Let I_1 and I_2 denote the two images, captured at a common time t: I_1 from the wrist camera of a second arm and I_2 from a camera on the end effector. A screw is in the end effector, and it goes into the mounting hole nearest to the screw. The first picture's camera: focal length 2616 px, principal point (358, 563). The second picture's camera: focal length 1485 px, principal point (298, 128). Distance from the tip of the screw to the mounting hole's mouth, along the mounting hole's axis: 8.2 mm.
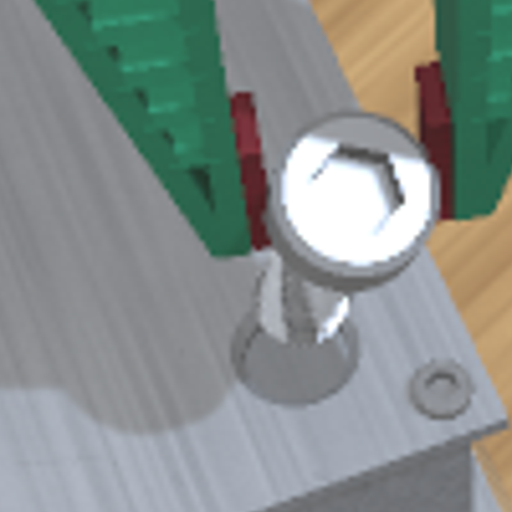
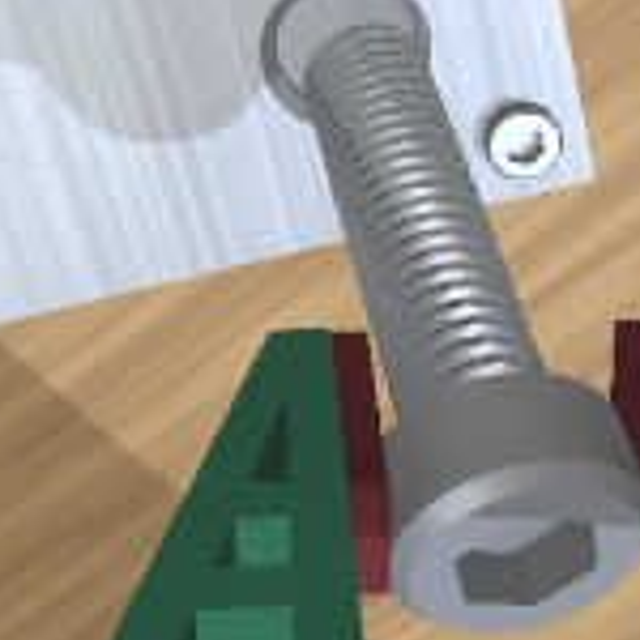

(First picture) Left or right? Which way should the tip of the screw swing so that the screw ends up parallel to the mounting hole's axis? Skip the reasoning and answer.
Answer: right
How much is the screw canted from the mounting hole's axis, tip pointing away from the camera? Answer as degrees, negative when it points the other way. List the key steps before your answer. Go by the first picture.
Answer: Tip at (297, 302)
30 mm back along its center line: (335, 231)
If it were straight, that would be at (277, 143)
The difference has a component of 84.6 px closer to the camera
At about 8.77 px/mm, that's 84.6 / 8.77 = 9.6 mm
Its back end leans asin(9.6 / 30) = 19° that way, so its tip points farther from the camera
=> 19
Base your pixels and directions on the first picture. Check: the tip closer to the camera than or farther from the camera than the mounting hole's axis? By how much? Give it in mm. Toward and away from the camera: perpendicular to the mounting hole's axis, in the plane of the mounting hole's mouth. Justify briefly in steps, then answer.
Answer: The first picture: tip at (297, 302), mounting hole at (295, 349)
The second picture: tip at (363, 71), mounting hole at (345, 51)
Let g be the gap along the axis, d the offset away from the first picture's camera, and s the offset to the right in the first picture
s ≈ 0.9 mm
In the first picture it looks 4.9 mm out along the axis: 0.5 g + 0.87 d = 4.9
In the second picture it looks 1.8 mm out along the axis: 0.31 g - 0.94 d + 0.16 s = 1.8
Solving: g = 8.2 mm, d = 0.9 mm
=> farther, 0.9 mm
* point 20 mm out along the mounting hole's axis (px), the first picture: (282, 252)
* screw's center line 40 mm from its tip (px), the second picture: (502, 489)
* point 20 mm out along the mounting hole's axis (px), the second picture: (360, 137)
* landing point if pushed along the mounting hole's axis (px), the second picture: (357, 40)
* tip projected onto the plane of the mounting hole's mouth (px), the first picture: (302, 340)
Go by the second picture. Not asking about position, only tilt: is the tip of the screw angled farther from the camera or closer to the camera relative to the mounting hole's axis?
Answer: closer
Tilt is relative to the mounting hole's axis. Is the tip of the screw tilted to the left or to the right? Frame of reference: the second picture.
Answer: The tip is tilted to the left.
